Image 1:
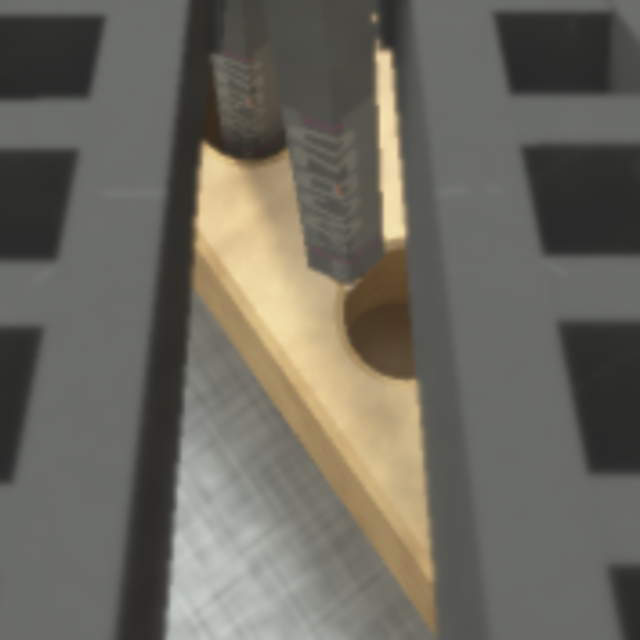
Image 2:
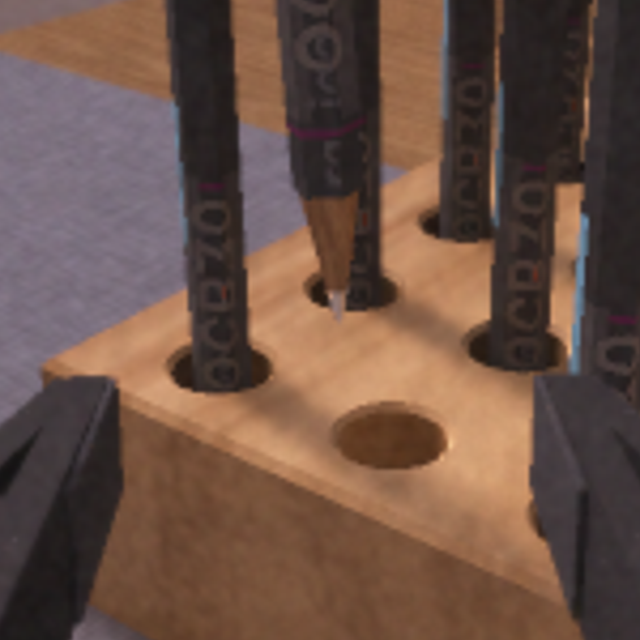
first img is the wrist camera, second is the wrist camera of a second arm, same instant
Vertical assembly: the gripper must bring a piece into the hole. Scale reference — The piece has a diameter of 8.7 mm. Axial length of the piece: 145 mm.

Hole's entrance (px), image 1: x=407, y=311
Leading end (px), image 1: x=348, y=286
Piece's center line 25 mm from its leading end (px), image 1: x=341, y=219
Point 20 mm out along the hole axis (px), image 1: x=415, y=276
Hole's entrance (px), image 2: x=392, y=434
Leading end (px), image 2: x=339, y=319
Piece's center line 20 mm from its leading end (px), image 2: x=327, y=168
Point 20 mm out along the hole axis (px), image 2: x=392, y=300
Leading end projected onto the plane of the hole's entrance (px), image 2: x=342, y=445
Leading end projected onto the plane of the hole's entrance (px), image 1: x=345, y=318
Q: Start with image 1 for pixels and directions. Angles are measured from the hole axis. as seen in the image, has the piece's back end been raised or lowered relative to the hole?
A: it's been raised.
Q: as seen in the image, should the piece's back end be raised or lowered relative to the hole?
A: it should be lowered.
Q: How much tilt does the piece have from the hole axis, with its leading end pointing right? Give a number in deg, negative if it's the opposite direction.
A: 2.6
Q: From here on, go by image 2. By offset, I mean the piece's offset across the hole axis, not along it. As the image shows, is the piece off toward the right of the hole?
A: No
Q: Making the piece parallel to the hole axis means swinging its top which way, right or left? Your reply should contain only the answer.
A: Right
